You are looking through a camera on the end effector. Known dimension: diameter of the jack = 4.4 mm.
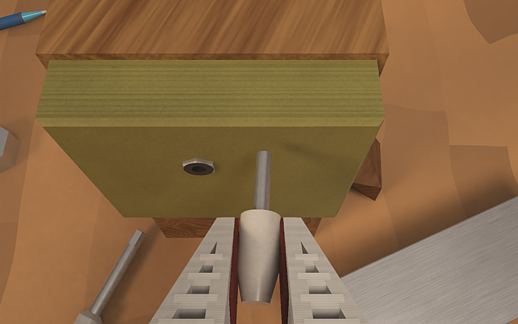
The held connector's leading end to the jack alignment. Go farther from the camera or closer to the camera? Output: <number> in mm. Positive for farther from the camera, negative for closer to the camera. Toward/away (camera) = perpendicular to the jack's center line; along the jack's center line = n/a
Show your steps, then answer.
Tip at [264, 152], jack at [198, 169]
Gap along the axis ≈ 3.3 mm
Pushed straight in, it lands at [264, 141]
Its miss has a component of 29.8 px closer to the camera
Scale that way ≈ 1.52 px/mm
Offset = 29.8 / 1.52 = 19.6 mm
Answer: 19.6

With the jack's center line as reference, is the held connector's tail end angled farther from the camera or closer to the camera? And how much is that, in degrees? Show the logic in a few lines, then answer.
If it were straight, the held connector would be seen about 64° from end-on
It's seen about 62° from end-on
Its tail end leans 64 - 62 = 2° closer to the camera, so its tip points farther from the camera
Answer: 2° closer

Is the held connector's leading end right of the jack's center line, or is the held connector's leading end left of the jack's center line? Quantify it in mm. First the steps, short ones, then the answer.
Tip at [264, 152], jack at [198, 169]
Gap along the axis ≈ 3.3 mm
Pushed straight in, it lands at [264, 141]
Its miss has a component of 64.5 px right
Scale that way ≈ 3.49 px/mm
Offset = 64.5 / 3.49 = 18.5 mm
Answer: 18.5 mm right

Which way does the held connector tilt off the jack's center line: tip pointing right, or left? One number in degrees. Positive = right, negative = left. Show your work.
Tip at [264, 152]
30 mm back along its center line: [257, 265]
If it were straight, that would be at [265, 266]
The difference has a component of 7.4 px left
At about 4.23 px/mm, that's 7.4 / 4.23 = 1.7 mm
Its tail end leans asin(1.7 / 30) = 3° that way, so its tip points right
Answer: 3

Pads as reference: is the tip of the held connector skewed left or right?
Right
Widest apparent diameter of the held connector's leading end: 10 px
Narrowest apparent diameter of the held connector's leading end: 5 px
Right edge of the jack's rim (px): [205, 169]
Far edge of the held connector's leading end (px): [263, 154]
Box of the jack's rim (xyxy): [191, 166, 205, 172]
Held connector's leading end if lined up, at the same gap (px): [198, 179]
